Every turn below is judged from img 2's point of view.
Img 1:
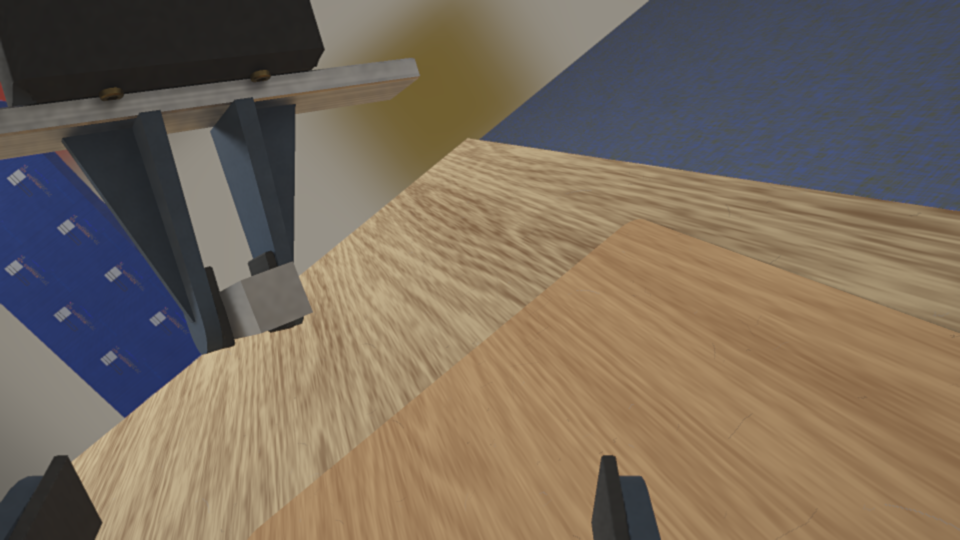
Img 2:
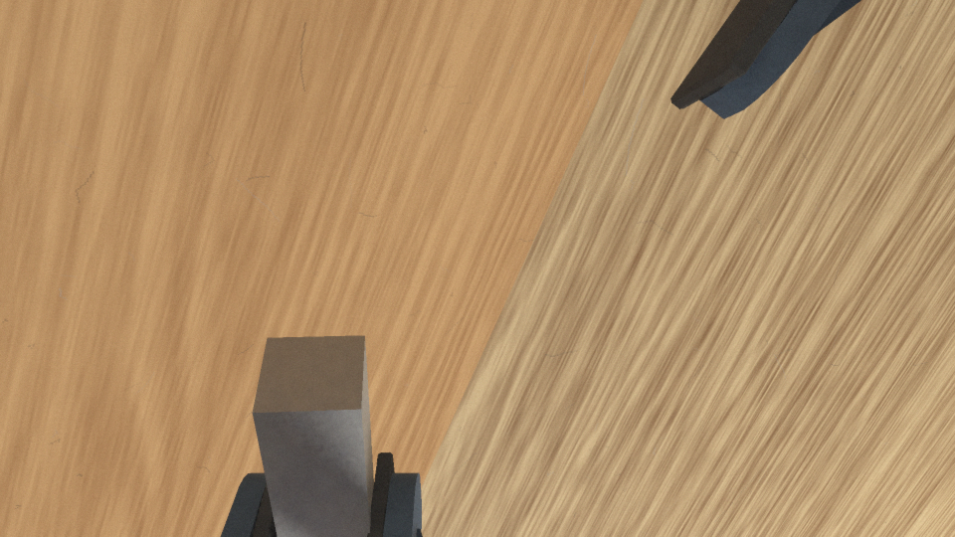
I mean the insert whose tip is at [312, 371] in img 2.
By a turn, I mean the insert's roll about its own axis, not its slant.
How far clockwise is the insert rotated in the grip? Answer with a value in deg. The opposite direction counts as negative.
-5
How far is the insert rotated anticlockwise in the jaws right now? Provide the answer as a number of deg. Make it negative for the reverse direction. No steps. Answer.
5
